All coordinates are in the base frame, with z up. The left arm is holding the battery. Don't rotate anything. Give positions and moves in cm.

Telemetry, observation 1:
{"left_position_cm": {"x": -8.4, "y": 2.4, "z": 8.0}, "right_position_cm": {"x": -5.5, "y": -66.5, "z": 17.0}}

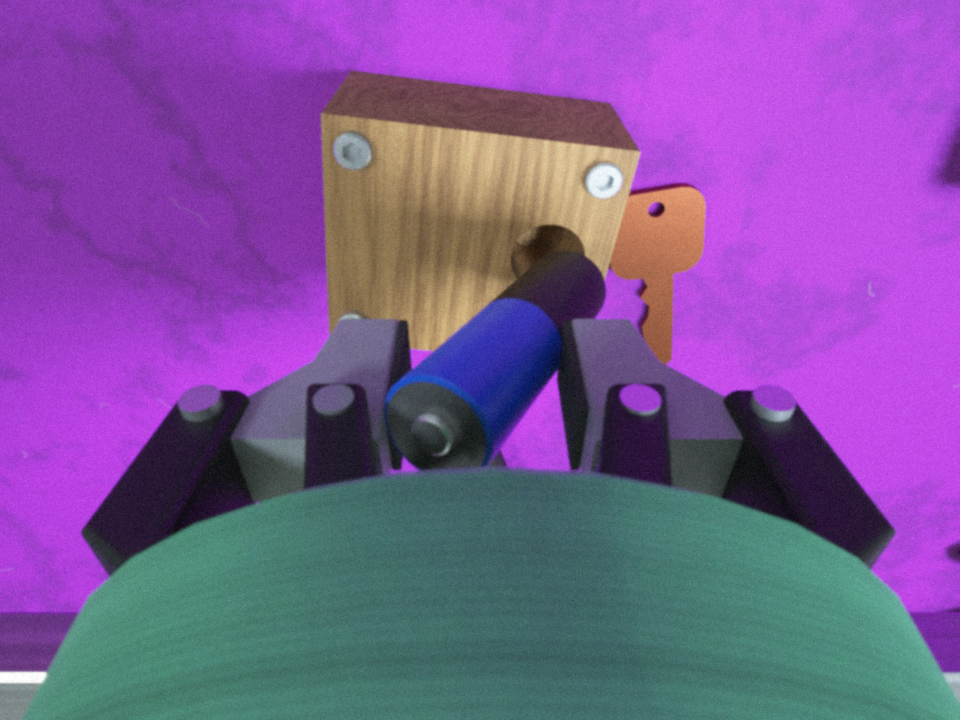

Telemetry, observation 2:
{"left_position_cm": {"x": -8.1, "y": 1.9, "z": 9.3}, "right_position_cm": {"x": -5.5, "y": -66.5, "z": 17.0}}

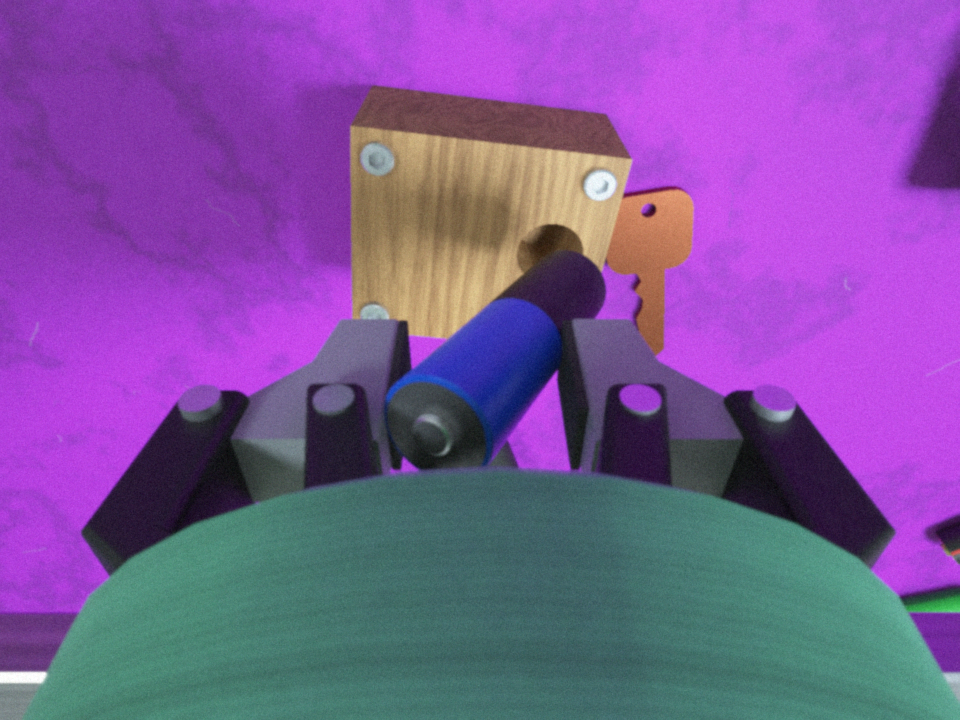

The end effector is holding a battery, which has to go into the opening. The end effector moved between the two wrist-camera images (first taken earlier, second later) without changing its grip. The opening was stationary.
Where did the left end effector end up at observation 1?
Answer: {"x": -8.4, "y": 2.4, "z": 8.0}
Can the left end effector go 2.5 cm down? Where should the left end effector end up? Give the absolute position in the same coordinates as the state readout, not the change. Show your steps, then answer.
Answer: Now at {"x": -8.1, "y": 1.9, "z": 9.3}
Move by {"x": 0.0, "y": 0.0, "z": -2.5}
x: -8.1 + 0.0 = -8.1
y: 1.9 + 0.0 = 1.9
z: 9.3 - 2.5 = 6.8
Final answer: {"x": -8.1, "y": 1.9, "z": 6.8}
